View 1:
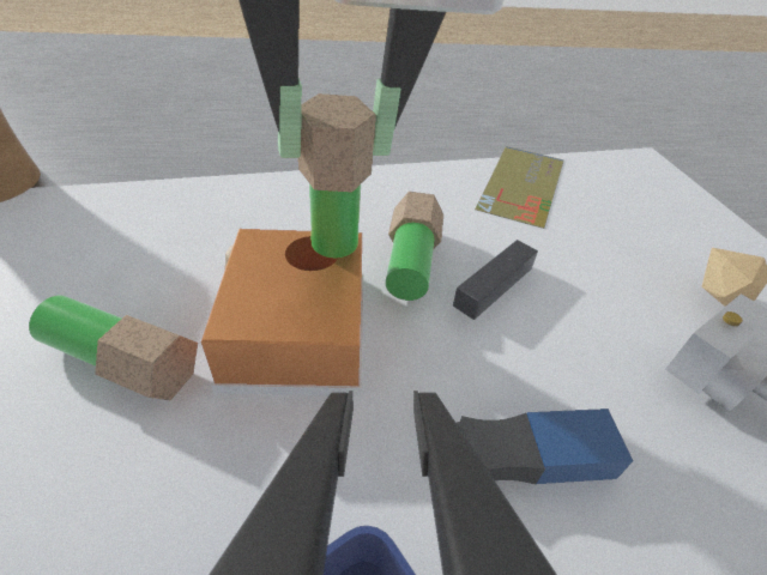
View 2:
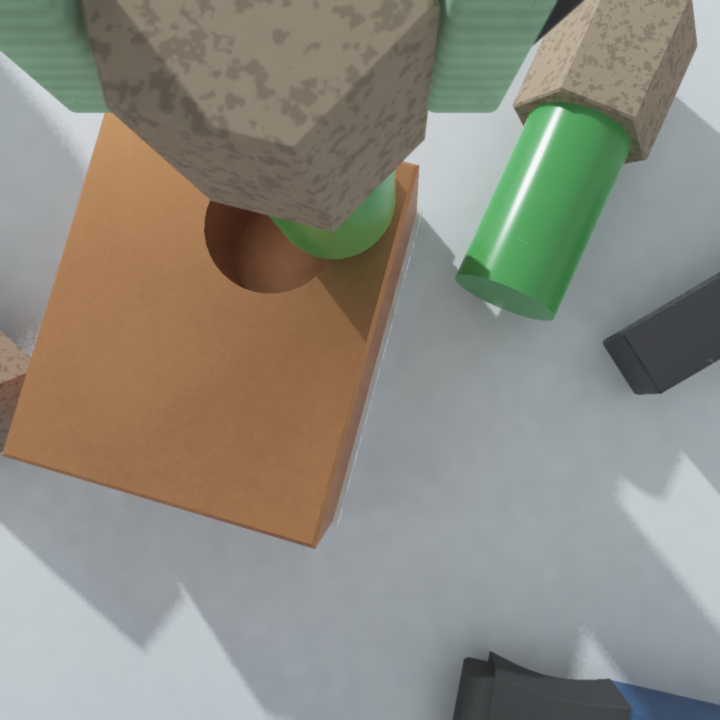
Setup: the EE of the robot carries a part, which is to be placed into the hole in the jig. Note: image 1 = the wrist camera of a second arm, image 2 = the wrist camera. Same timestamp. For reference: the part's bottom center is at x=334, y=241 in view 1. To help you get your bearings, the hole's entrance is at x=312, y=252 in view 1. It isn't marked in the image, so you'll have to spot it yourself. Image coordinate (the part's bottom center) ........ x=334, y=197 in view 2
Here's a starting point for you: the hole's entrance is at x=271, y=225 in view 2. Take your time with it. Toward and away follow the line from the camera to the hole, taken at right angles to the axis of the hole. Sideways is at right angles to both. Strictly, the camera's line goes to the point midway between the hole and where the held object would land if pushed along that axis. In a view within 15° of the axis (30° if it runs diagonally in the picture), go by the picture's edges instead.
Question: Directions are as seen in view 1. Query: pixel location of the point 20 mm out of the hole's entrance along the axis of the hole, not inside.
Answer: x=310, y=221
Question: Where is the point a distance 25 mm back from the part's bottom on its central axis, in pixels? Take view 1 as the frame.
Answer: x=335, y=204
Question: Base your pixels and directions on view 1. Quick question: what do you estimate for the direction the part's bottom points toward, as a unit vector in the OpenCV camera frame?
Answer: [-0.08, 0.68, 0.73]
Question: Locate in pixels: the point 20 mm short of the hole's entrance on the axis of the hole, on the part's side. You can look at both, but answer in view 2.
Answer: x=247, y=192
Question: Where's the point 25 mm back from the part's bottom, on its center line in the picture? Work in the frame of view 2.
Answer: x=318, y=156
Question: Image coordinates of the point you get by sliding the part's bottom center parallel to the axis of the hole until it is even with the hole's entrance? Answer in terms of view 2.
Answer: x=334, y=199
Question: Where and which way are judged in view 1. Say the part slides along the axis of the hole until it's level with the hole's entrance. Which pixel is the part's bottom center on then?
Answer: x=334, y=243
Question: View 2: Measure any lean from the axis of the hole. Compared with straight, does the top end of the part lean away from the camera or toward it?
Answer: toward
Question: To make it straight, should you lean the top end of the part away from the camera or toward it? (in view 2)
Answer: away
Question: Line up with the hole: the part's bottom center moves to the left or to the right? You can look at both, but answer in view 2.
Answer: left
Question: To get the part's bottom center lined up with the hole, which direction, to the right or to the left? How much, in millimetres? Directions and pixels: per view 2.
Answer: 13.9 mm left
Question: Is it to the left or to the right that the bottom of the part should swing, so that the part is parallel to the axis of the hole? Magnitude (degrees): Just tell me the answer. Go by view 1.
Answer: 1° right
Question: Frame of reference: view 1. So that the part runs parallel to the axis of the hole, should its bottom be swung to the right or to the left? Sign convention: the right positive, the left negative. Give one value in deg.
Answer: 1
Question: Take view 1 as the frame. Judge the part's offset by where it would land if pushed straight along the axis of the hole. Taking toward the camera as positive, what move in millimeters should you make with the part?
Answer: 7.1 mm
